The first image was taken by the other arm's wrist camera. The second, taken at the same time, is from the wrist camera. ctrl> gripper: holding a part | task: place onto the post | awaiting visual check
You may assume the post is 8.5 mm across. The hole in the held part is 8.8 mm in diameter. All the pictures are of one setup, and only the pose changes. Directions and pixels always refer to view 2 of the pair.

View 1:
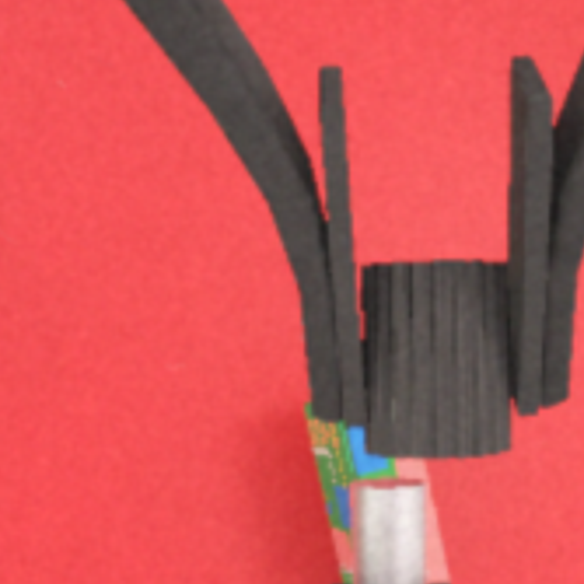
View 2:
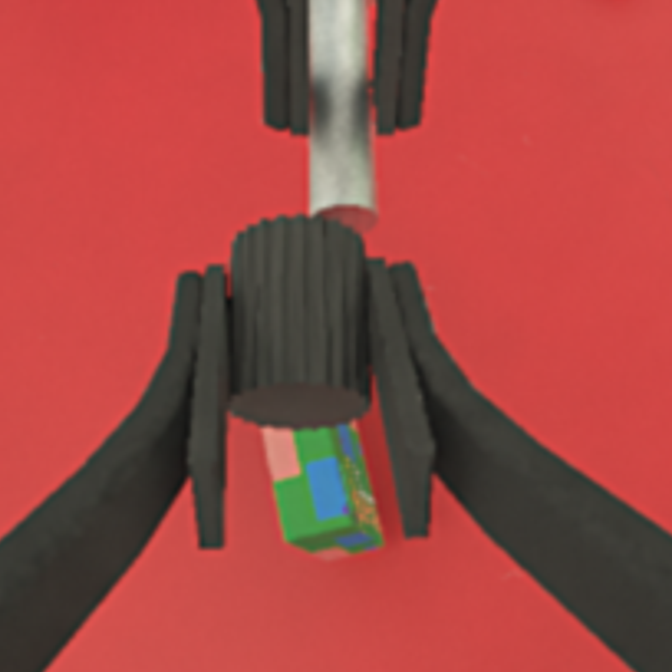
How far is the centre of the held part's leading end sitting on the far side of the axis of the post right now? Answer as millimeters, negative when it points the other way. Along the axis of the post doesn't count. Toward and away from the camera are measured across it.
0.1
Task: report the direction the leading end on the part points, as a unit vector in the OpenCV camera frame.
[-0.01, -0.81, 0.59]

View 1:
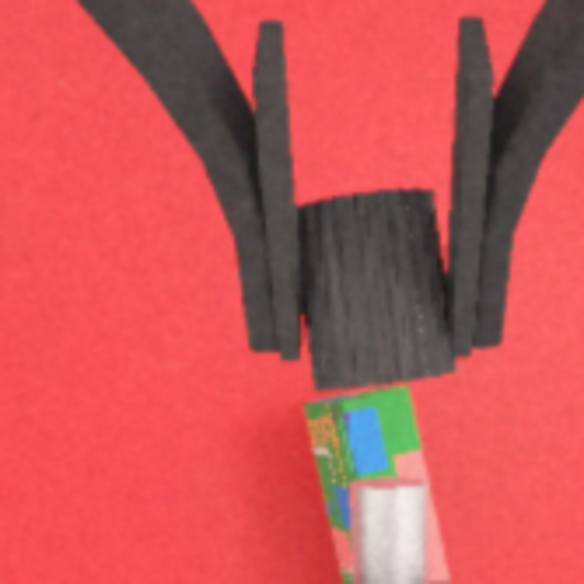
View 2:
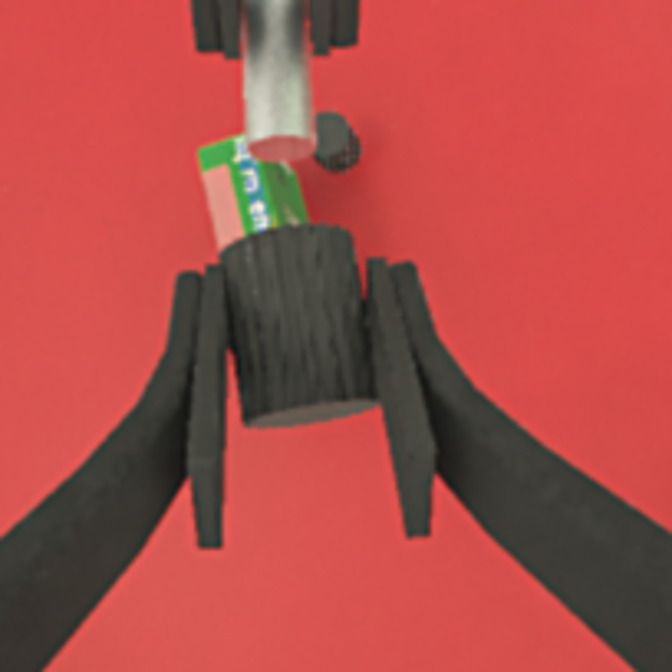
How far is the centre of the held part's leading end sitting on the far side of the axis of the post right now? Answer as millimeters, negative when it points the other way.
3.7
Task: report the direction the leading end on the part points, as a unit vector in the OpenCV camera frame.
[-0.16, -0.90, 0.41]

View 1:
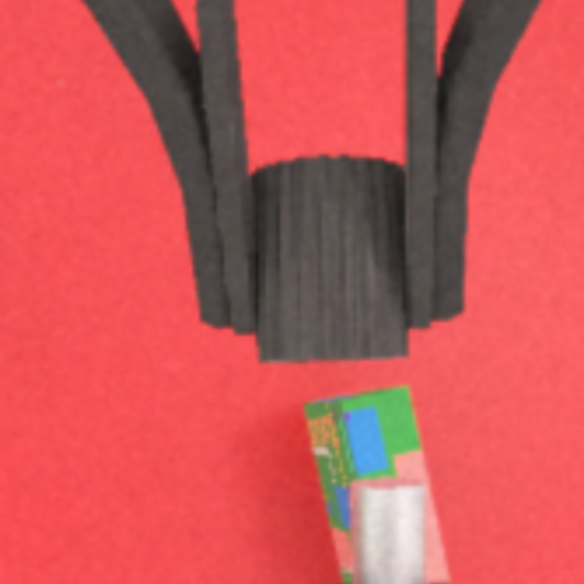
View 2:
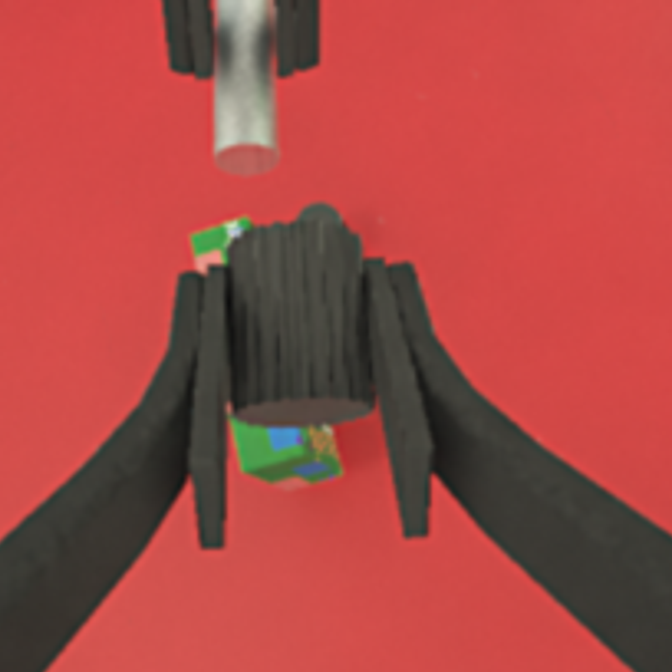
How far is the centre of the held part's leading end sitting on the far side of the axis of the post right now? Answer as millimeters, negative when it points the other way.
-2.8
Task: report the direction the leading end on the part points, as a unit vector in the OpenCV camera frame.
[-0.05, -0.88, 0.48]
